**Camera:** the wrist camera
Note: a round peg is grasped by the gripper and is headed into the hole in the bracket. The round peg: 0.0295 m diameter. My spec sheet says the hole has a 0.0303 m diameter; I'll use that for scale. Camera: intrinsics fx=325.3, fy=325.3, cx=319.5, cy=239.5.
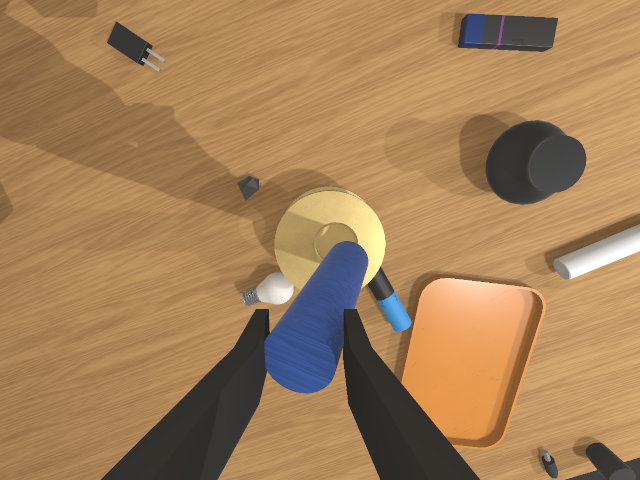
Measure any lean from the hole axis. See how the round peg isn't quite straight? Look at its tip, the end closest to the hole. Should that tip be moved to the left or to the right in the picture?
Left

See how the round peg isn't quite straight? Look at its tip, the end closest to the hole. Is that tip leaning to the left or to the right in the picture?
Right

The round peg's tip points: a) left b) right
b

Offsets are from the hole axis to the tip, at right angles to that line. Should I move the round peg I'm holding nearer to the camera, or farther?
I should move it nearer.

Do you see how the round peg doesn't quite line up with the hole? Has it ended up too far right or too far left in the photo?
It's ended up too far right.
